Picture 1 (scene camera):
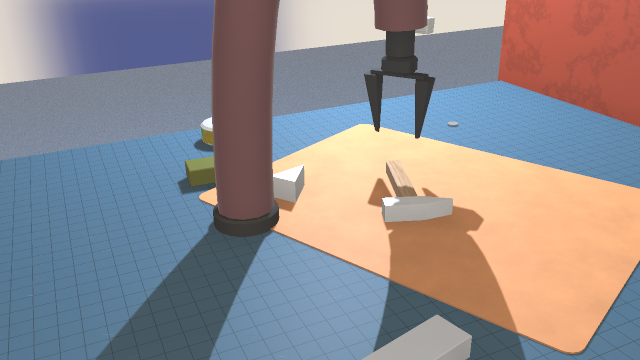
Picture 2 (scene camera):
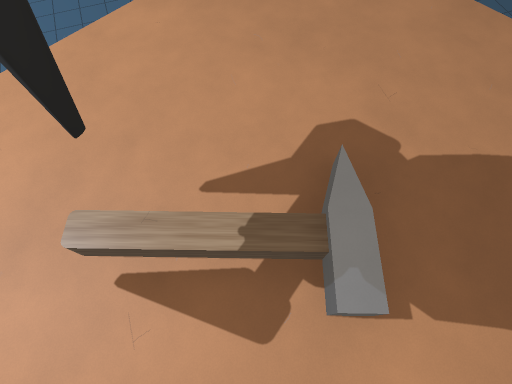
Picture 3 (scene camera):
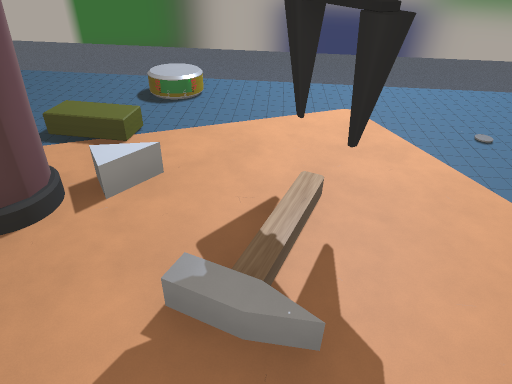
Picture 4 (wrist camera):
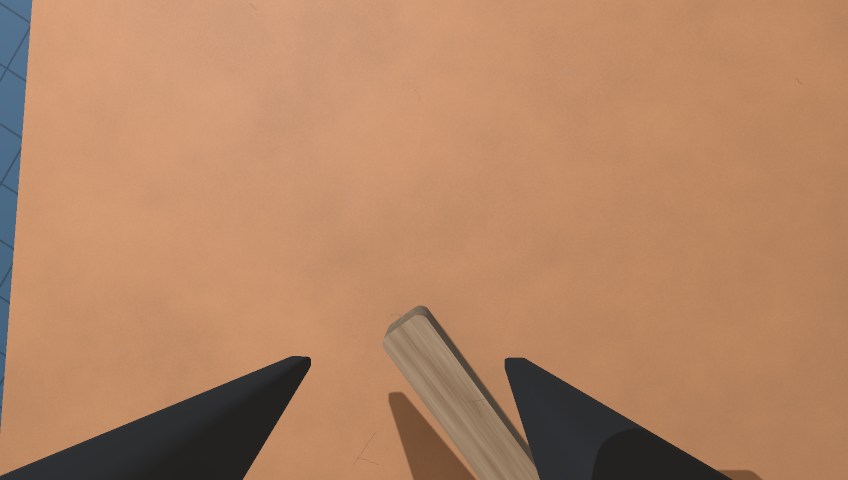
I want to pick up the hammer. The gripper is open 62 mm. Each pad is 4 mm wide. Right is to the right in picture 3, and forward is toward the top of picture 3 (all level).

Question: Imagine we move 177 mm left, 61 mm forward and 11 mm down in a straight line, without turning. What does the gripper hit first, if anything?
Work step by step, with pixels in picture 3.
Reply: Path of the gripper's tip: (323, 130) to (136, 111)
Height above the table: 63 mm to 52 mm
Nothing is in the way.
Answer: Nothing
